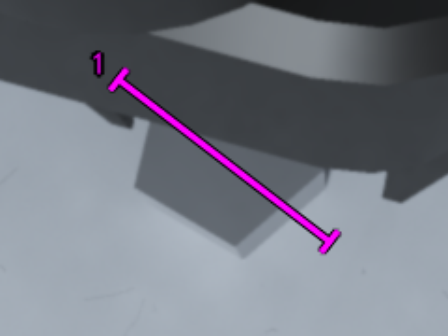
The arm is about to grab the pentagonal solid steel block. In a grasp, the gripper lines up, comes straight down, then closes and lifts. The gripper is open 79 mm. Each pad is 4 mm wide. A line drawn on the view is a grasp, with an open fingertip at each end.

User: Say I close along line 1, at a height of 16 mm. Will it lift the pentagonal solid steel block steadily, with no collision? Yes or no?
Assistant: Yes
